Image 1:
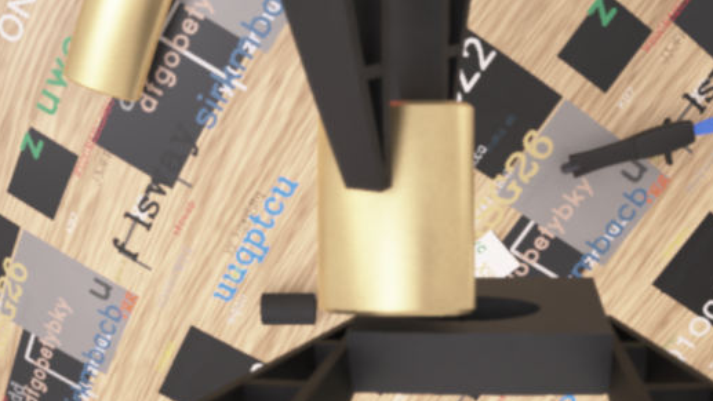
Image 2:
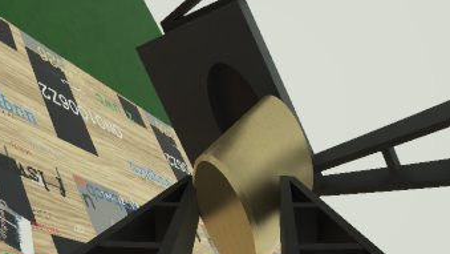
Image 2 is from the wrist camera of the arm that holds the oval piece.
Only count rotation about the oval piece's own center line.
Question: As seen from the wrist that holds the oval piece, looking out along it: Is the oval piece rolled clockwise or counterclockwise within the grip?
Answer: Counterclockwise

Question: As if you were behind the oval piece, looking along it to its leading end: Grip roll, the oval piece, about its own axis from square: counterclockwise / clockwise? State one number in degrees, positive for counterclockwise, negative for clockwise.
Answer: 19

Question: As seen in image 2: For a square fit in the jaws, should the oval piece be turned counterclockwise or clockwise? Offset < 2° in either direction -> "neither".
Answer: Clockwise

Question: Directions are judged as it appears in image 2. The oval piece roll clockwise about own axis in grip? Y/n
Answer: No
